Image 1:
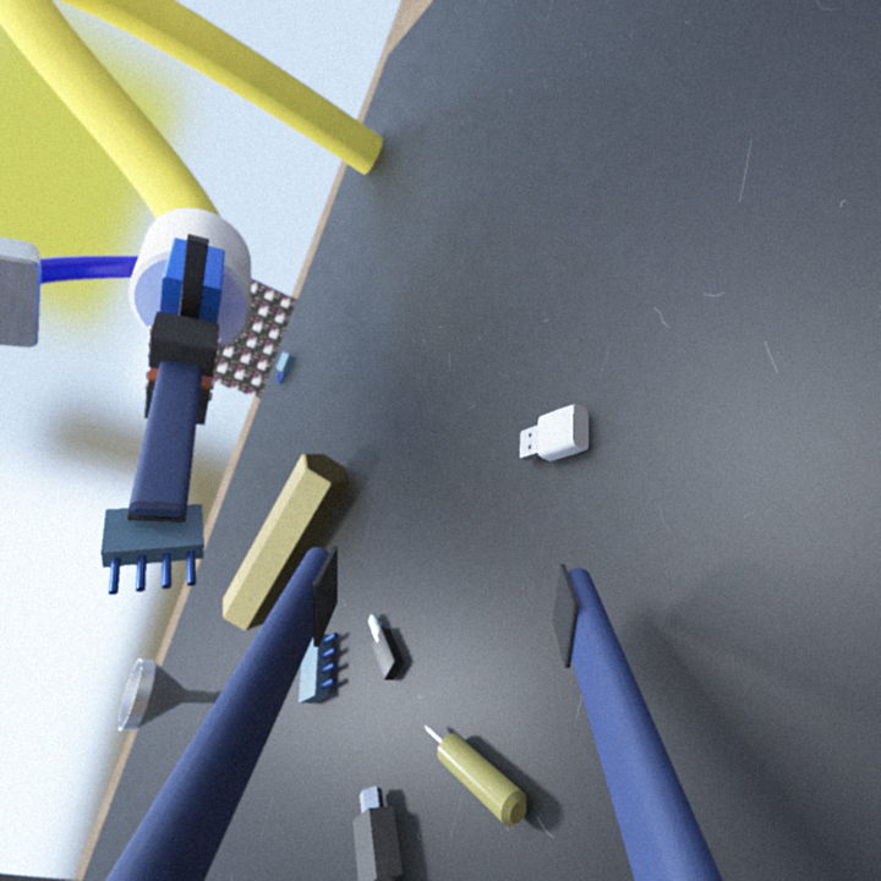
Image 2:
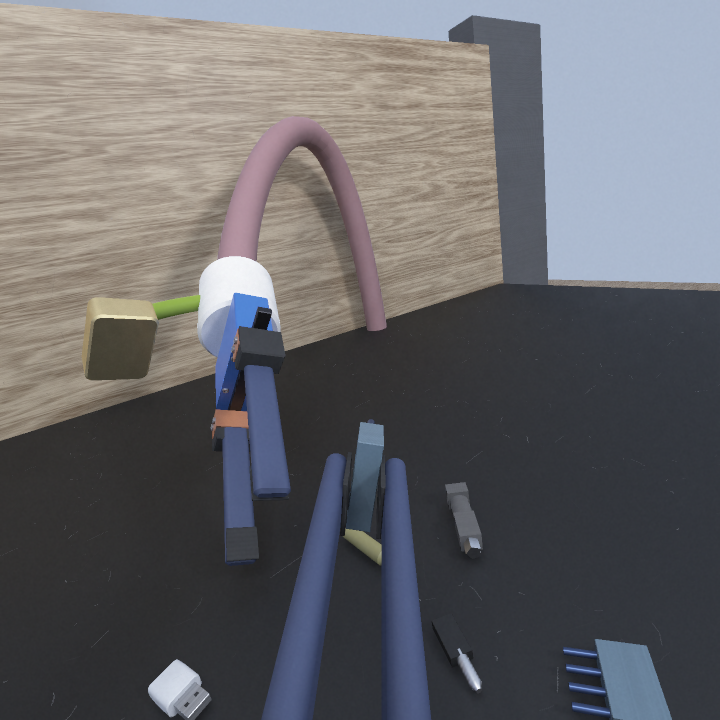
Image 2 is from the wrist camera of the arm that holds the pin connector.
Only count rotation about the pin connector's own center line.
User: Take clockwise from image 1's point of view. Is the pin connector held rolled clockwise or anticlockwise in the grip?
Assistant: anticlockwise
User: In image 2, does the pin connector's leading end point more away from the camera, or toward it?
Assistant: away
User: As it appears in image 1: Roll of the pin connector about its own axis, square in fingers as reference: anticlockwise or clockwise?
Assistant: anticlockwise
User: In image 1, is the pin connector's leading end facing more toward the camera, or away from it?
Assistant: toward
